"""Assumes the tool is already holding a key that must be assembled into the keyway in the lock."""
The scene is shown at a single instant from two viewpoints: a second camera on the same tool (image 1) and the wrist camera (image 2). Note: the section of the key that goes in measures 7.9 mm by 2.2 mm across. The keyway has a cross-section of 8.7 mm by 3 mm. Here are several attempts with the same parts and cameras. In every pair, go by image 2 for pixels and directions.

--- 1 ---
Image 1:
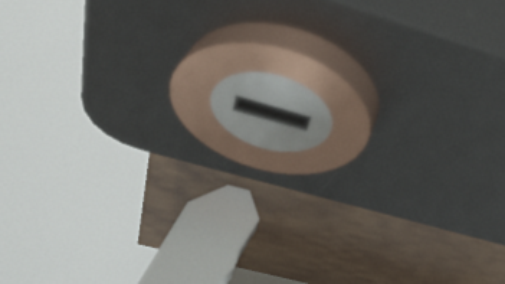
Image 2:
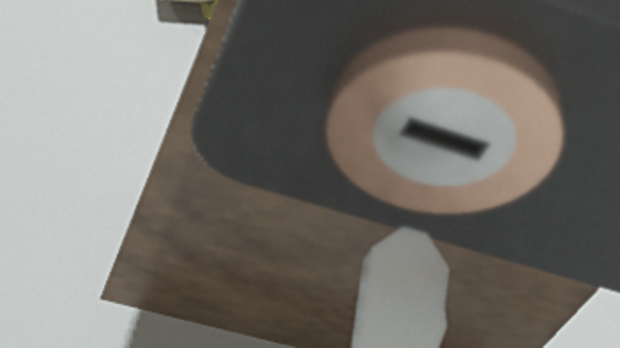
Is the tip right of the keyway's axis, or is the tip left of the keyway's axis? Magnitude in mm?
2.7 mm left

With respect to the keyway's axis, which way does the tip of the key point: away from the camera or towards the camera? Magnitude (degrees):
0°

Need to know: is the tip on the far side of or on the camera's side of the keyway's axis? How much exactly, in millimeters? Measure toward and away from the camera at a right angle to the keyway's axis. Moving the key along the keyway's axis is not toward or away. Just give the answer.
6.8 mm to the far side

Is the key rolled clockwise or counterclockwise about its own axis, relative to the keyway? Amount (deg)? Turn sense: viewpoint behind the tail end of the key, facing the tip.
1° counterclockwise

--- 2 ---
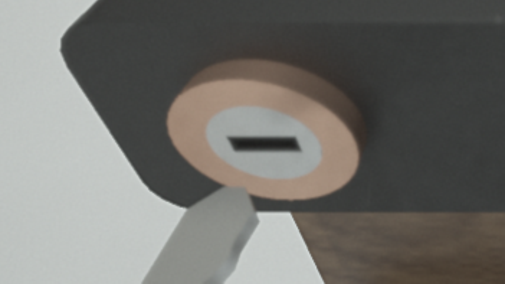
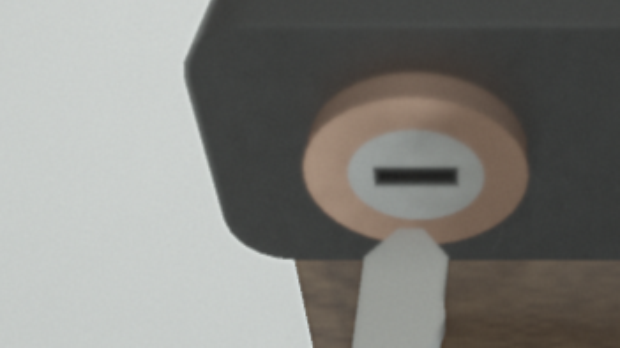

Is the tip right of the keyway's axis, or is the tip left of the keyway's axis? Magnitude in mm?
0.0 mm

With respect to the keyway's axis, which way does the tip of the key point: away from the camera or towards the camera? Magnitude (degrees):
0°

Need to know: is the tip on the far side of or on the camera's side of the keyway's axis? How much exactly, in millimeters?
0.0 mm

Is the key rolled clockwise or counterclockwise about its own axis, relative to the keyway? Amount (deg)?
0°
